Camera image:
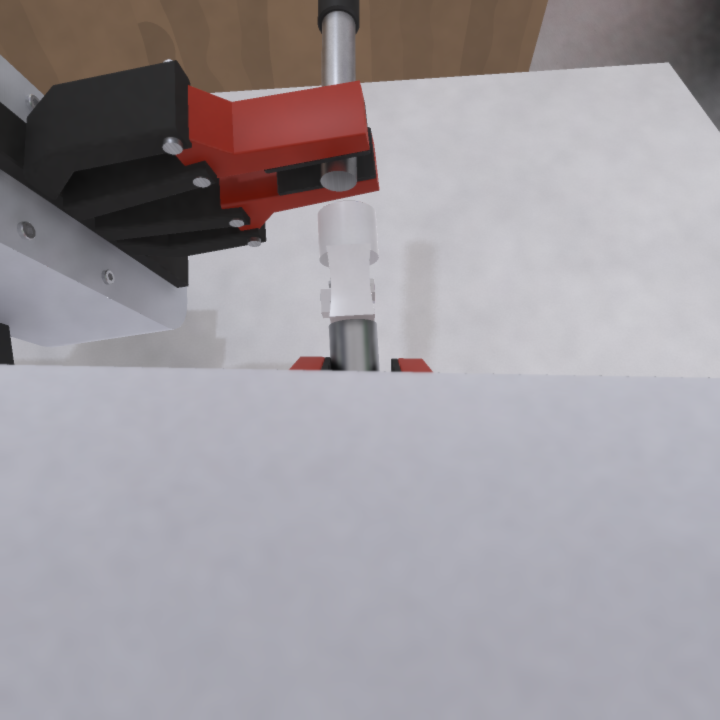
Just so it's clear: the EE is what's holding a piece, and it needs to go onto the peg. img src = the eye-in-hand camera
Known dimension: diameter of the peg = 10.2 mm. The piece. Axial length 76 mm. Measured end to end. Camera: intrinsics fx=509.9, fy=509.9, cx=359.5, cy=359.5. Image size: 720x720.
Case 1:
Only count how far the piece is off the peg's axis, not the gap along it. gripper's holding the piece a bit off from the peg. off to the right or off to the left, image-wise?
to the right

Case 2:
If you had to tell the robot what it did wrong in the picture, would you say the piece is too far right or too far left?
I'd say it's too far right.

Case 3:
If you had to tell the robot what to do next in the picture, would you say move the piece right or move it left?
I'd say move it left.

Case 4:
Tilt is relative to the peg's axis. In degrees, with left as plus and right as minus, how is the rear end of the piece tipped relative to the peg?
-3°

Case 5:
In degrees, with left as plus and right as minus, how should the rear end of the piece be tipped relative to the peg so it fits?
+3°

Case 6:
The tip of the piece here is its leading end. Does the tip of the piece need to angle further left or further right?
Further right

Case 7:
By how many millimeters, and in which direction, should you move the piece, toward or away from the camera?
5.2 mm toward the camera

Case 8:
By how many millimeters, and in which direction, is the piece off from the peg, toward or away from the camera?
5.2 mm away from the camera

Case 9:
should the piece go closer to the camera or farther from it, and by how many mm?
closer to the camera, 5.2 mm

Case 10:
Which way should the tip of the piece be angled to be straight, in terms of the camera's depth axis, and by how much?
Away from the camera, 3°
